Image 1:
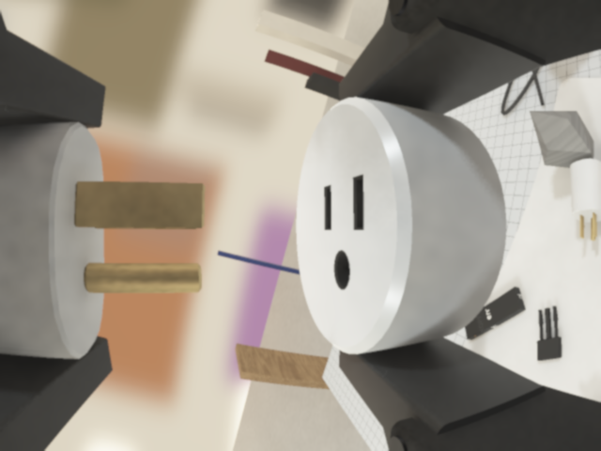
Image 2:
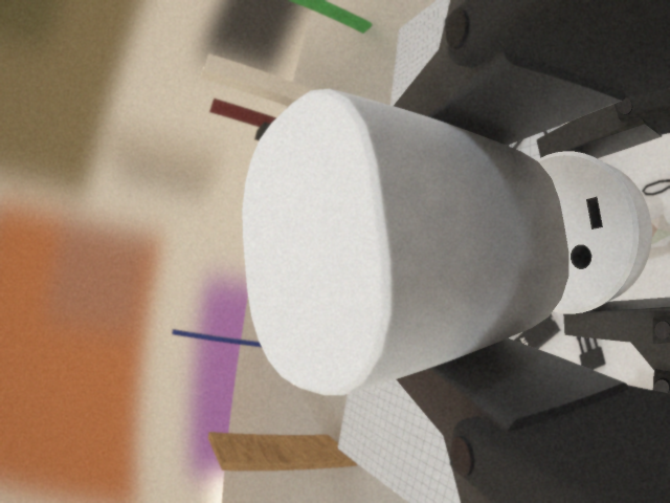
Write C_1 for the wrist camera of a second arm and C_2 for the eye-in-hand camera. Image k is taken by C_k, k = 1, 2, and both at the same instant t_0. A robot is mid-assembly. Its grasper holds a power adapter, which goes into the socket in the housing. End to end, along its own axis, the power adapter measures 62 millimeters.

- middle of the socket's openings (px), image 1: (341, 235)
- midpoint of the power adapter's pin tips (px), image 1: (200, 241)
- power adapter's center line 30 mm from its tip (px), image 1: (25, 239)
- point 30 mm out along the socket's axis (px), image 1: (158, 236)
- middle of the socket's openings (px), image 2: (577, 235)
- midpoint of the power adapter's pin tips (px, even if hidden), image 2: (532, 241)
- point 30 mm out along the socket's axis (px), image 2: (526, 237)
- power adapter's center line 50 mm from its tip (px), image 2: (371, 243)
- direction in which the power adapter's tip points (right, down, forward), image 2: [0.82, -0.02, 0.57]
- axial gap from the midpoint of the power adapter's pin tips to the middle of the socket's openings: 0.023 m
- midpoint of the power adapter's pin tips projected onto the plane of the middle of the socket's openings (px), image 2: (571, 239)
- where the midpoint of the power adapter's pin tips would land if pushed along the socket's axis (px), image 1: (336, 239)
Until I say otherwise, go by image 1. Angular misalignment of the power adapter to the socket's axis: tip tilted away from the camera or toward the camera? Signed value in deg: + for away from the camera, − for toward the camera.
4
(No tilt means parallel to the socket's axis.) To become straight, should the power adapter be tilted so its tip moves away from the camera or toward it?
It should be tilted so its tip moves toward the camera.
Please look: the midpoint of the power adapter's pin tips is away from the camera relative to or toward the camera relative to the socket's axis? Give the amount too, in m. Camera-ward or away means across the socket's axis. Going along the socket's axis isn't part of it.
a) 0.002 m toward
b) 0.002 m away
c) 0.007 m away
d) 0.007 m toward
b
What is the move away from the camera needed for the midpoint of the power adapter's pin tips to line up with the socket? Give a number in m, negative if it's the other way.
-0.002
